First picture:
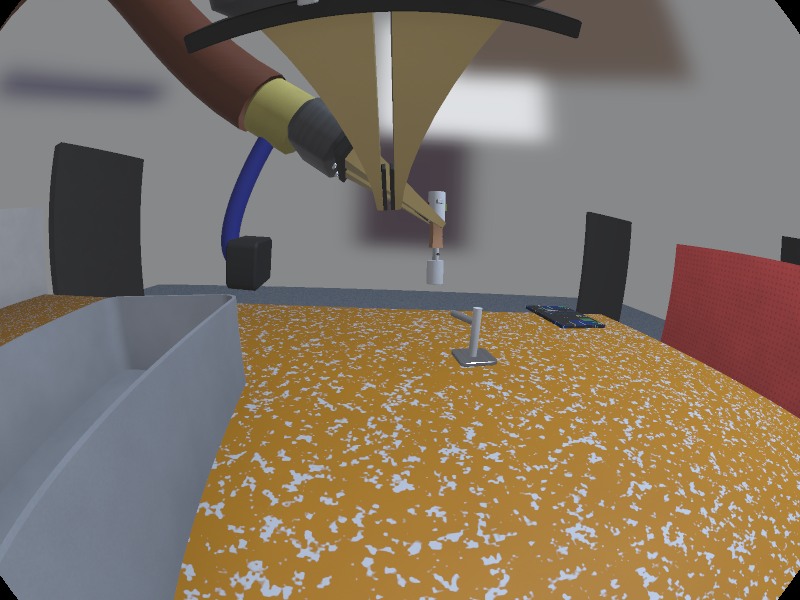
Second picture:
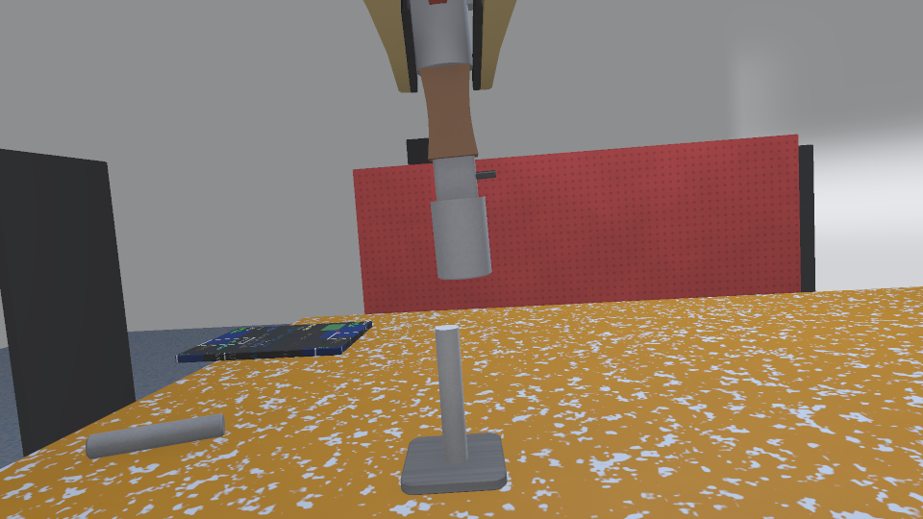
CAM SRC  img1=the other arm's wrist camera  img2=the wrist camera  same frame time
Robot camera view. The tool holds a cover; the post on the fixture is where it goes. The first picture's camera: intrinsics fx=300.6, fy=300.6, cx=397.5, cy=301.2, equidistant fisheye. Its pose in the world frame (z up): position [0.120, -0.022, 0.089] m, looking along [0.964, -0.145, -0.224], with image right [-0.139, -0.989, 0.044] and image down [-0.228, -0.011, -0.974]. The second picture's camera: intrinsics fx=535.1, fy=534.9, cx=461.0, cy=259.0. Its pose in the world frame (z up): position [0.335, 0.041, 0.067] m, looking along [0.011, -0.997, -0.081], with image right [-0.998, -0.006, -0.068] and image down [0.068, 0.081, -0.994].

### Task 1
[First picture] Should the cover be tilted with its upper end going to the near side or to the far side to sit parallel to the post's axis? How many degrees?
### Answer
1.1 degrees to the near side
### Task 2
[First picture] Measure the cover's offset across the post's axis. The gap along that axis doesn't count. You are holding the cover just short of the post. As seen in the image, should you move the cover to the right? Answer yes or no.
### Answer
Yes
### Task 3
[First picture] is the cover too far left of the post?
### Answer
yes
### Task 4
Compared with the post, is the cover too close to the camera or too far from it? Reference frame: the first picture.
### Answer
Too close
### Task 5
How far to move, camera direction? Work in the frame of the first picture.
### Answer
20.5 mm away from the camera.
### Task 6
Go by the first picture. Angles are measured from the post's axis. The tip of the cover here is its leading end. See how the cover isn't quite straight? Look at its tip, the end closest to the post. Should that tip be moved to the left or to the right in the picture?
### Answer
Left
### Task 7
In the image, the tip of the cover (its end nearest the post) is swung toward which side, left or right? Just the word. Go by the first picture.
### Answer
right
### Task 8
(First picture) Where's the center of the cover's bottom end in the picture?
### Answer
(434, 283)
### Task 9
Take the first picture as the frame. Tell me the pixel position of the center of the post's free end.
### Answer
(477, 307)
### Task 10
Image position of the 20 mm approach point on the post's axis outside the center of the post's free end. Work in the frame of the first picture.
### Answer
(480, 284)
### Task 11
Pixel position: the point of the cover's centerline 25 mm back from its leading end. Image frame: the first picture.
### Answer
(435, 250)
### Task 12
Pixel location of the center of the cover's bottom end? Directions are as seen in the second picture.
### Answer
(464, 275)
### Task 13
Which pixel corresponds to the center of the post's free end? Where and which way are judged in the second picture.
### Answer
(446, 327)
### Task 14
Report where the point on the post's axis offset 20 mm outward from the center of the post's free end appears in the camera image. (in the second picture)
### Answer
(442, 263)
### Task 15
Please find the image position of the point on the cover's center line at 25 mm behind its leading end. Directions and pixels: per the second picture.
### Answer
(454, 166)
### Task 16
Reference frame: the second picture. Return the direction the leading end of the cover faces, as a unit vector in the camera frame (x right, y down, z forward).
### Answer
[0.10, 0.99, 0.10]
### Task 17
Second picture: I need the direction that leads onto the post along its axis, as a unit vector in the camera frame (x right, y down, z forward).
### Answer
[0.07, 0.99, 0.08]
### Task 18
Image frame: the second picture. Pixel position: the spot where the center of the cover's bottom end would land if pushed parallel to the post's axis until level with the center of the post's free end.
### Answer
(470, 361)
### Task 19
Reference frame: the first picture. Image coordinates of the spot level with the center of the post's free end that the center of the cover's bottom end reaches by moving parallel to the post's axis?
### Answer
(432, 309)
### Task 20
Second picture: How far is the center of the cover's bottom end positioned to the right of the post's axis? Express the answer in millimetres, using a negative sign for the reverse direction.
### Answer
5.8
